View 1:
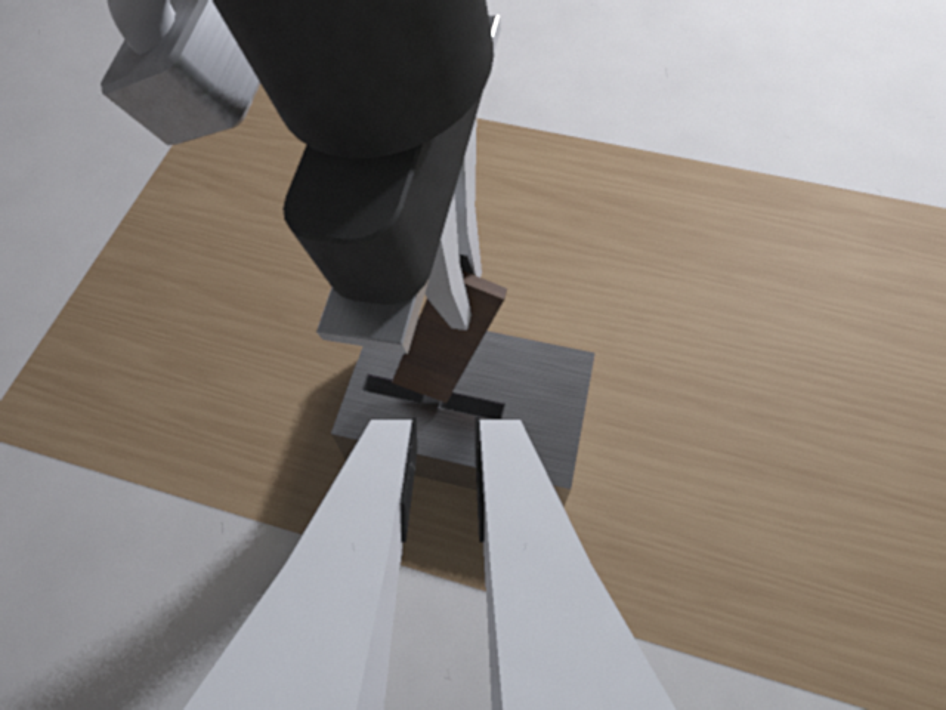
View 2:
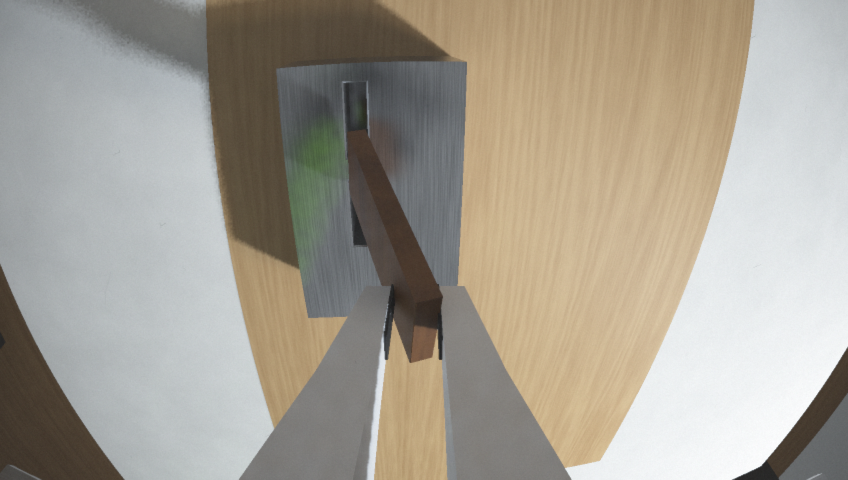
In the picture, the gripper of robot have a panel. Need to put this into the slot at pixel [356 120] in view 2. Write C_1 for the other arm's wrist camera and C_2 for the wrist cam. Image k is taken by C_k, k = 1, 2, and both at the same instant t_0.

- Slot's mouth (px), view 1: (393, 388)
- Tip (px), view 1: (420, 387)
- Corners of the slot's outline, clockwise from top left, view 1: (367, 374), (425, 387), (420, 402), (362, 390)
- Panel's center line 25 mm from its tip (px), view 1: (436, 356)
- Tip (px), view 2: (356, 162)
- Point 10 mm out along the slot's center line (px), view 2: (354, 126)
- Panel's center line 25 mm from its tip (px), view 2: (373, 205)
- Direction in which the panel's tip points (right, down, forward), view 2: [-0.33, -0.68, 0.66]
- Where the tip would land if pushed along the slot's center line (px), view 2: (357, 156)
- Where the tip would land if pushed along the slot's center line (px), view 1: (421, 394)
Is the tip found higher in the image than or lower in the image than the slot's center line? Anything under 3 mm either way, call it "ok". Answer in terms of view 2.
Lower
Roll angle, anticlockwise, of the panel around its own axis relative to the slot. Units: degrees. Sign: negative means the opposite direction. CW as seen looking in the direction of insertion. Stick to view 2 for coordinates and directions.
0
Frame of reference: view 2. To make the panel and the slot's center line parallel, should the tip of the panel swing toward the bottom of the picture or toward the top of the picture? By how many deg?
Down, 17 degrees
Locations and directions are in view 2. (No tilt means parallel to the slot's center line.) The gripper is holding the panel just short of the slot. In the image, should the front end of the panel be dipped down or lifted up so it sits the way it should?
down
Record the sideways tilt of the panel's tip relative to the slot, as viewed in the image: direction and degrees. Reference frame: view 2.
Left, 13°
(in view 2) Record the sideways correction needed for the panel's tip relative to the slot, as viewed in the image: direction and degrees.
Right, 13°
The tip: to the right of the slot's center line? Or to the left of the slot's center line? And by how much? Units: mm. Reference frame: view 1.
Right, 12.1 mm
